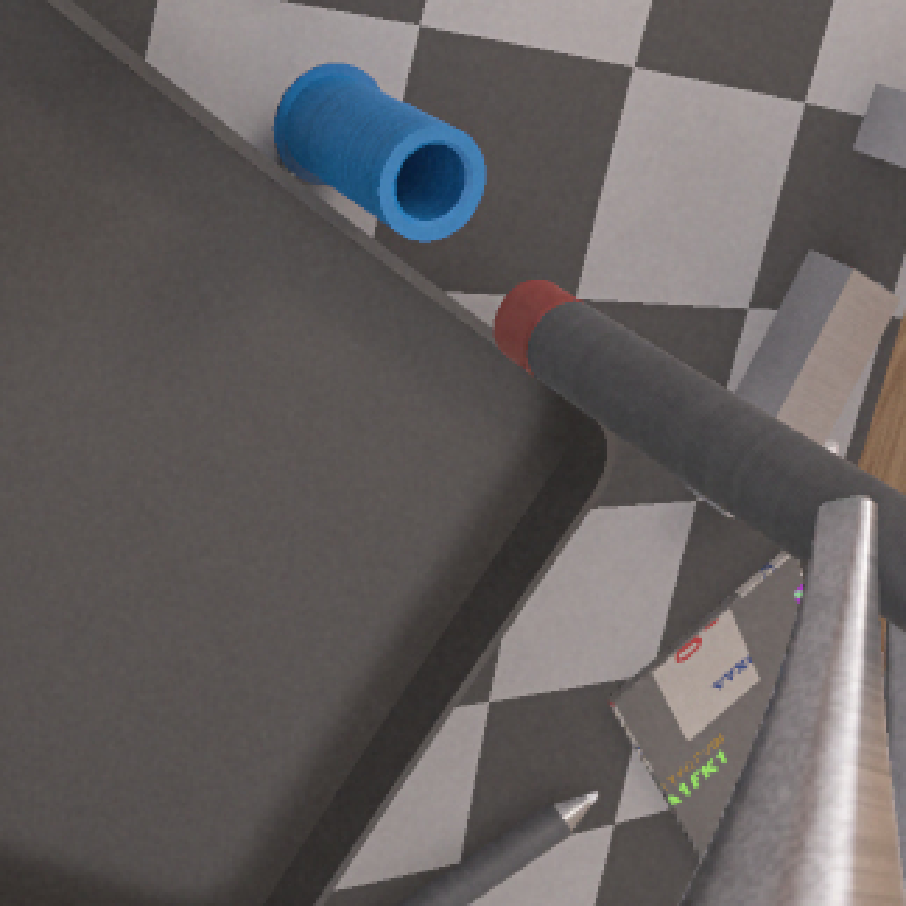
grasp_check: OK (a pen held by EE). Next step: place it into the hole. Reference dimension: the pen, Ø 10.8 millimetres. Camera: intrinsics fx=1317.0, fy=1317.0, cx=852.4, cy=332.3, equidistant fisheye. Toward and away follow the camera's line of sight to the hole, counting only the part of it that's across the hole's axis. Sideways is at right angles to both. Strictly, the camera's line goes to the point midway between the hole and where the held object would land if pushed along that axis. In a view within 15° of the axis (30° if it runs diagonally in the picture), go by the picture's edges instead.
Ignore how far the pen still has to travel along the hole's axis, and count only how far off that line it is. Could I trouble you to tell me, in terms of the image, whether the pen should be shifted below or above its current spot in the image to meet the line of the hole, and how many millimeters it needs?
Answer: Above, 9.1 mm
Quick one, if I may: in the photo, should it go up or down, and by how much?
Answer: Up, 9.1 mm
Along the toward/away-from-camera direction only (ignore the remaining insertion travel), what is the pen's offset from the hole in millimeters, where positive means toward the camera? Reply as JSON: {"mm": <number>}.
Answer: {"mm": 11.2}
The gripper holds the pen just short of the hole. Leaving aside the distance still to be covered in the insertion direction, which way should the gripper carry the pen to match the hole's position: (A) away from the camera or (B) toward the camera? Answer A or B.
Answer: A
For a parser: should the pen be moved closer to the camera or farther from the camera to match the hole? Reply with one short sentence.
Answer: It should be moved farther from the camera.
